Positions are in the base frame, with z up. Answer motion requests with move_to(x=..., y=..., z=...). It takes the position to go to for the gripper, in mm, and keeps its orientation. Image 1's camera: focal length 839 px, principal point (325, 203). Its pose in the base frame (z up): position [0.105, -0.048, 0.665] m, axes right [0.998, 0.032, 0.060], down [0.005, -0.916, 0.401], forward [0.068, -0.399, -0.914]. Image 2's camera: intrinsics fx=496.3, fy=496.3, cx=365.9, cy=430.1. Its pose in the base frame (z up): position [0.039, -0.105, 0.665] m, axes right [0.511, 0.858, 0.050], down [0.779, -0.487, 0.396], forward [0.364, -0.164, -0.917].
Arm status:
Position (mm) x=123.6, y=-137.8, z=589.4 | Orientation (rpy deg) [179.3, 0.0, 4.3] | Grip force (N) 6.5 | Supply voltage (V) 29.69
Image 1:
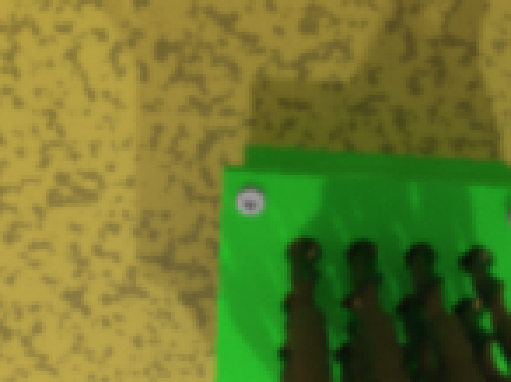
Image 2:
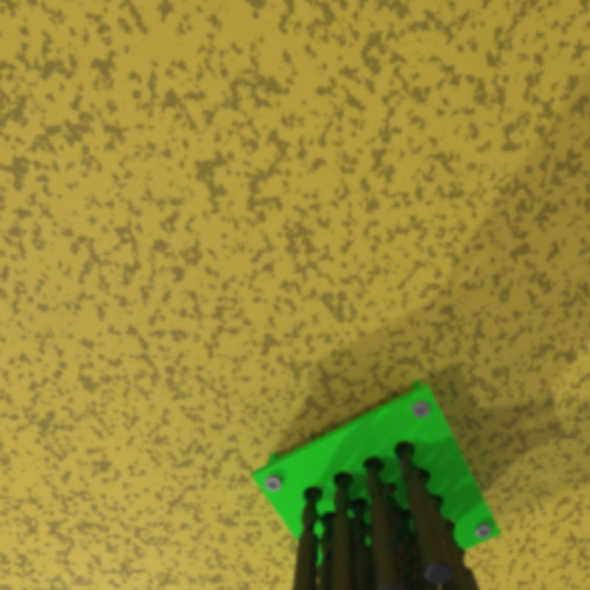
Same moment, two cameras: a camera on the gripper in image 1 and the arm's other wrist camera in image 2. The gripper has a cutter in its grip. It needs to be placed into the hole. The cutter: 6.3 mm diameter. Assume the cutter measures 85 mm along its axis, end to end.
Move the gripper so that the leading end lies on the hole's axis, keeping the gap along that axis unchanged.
move_to(x=123.6, y=-137.8, z=589.4)

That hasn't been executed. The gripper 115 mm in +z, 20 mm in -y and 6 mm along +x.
move_to(x=129.6, y=-157.8, z=704.4)
